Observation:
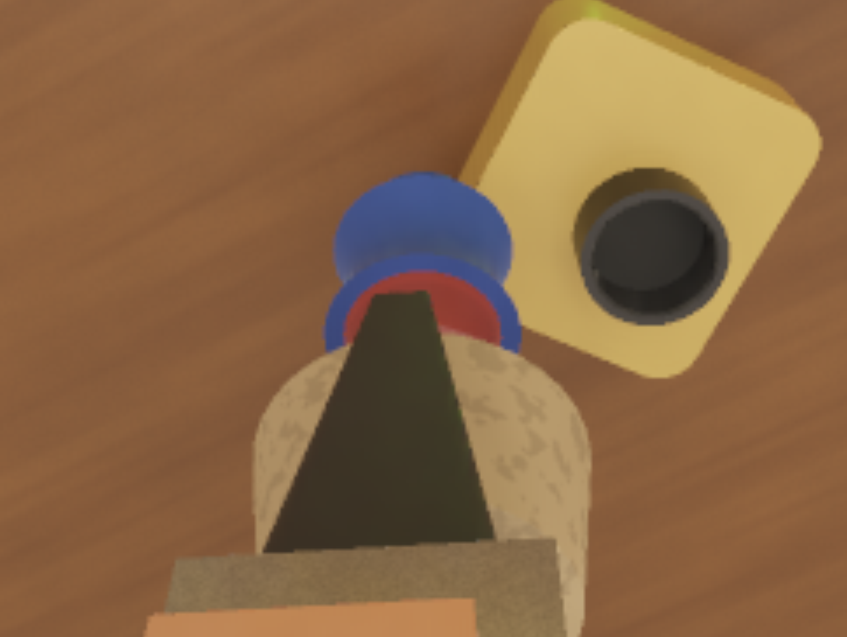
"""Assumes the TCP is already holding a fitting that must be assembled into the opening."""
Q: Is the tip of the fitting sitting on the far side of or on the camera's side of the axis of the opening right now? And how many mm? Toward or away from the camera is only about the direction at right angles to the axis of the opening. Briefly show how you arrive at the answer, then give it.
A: Leading end at x=423, y=220, opening at x=655, y=259
Gap along the axis ≈ 2.2 mm
Pushed straight in, it lands at x=423, y=214
Its miss has a component of 99.2 px towards the camera
Scale that way ≈ 6.67 px/mm
Offset = 99.2 / 6.67 = 14.9 mm
Answer: Camera's side, 14.9 mm
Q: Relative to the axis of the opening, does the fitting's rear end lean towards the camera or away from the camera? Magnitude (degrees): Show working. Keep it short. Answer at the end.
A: If it were straight, the fitting would be seen about 22° from end-on
It's seen about 32° from end-on
Its rear end leans 32 - 22 = 10° away from the camera, so its leading end points towards the camera
Answer: Away, 10 deg
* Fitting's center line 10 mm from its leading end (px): x=423, y=261
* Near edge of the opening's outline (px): x=643, y=204
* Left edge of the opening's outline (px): x=595, y=274
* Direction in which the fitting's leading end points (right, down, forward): [0.01, -0.53, 0.85]
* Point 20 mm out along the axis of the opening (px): x=684, y=324
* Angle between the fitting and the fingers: 0 deg
